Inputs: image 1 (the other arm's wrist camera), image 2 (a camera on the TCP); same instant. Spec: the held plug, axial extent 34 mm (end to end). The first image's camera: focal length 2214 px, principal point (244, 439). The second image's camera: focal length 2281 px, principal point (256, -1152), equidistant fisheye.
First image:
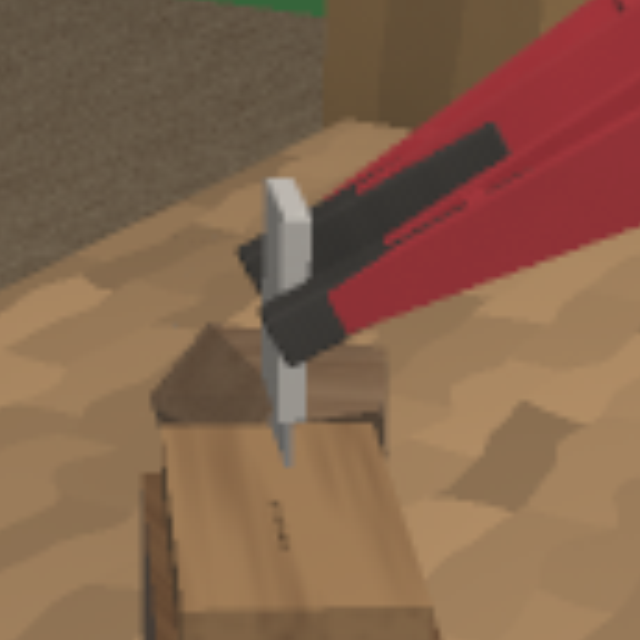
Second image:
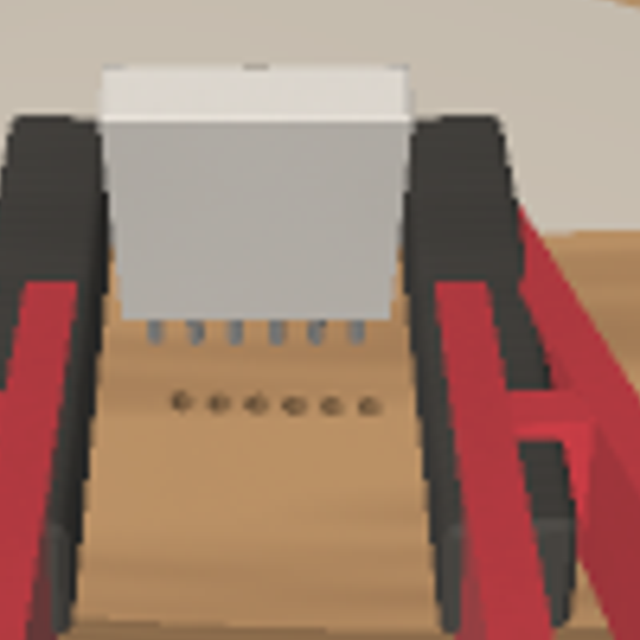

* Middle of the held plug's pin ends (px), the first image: (281, 446)
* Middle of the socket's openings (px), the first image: (278, 523)
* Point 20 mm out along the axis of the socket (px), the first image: (282, 383)
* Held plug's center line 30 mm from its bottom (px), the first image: (286, 226)
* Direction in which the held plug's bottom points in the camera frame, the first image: [-0.02, 0.92, 0.40]
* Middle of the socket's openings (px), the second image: (276, 403)
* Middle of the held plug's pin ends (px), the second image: (256, 338)
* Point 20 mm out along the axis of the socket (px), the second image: (278, 289)
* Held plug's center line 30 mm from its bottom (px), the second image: (256, 126)
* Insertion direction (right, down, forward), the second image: [0.00, 0.87, 0.49]
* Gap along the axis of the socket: 11.7 mm
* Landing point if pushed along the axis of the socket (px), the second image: (256, 402)
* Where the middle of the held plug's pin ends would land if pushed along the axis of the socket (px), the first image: (279, 528)

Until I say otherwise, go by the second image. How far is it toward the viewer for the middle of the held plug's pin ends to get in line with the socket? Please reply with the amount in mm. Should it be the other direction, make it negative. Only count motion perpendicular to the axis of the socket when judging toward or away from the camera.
+0.1

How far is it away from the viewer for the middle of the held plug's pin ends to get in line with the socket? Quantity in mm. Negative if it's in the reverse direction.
-0.1

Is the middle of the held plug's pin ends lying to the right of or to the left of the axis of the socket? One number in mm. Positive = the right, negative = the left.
-1.4
